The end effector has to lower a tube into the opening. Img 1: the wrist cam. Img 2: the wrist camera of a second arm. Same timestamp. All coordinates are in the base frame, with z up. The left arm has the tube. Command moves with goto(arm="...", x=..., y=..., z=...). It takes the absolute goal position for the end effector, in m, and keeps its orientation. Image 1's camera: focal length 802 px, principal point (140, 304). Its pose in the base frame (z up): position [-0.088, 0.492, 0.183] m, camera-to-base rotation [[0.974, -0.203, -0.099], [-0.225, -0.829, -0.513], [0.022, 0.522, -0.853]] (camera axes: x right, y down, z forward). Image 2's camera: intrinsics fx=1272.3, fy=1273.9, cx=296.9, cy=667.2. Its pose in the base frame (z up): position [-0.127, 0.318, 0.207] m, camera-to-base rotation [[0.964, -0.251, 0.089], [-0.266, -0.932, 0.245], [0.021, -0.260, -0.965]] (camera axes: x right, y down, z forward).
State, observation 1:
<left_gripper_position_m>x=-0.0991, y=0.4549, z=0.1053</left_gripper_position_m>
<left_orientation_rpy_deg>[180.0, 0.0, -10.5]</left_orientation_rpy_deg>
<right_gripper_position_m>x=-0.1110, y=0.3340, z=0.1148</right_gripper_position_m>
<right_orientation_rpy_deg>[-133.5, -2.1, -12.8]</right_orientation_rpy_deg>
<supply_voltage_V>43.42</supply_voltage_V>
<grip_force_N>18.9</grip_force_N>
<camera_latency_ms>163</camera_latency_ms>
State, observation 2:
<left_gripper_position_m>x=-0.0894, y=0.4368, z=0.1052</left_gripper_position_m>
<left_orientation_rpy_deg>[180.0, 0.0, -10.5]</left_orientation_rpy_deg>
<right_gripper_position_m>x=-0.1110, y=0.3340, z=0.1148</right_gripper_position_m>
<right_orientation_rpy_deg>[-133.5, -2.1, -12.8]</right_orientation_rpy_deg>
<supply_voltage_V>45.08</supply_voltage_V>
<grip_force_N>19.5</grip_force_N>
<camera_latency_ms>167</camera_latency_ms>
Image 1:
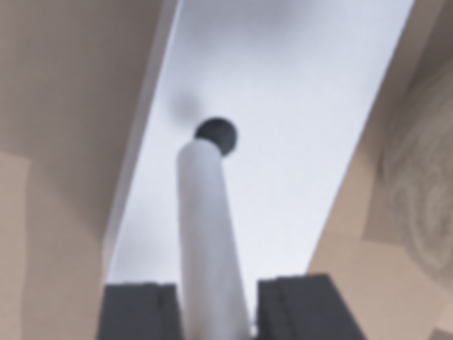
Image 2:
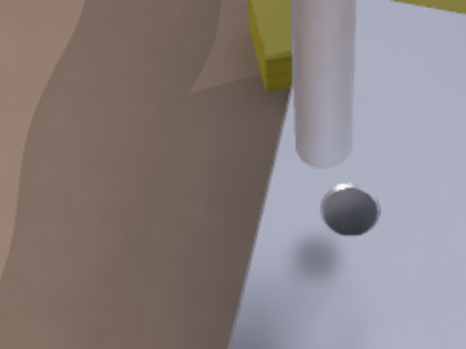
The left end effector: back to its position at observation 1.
goto(arm="left", x=-0.0991, y=0.4549, z=0.1053)
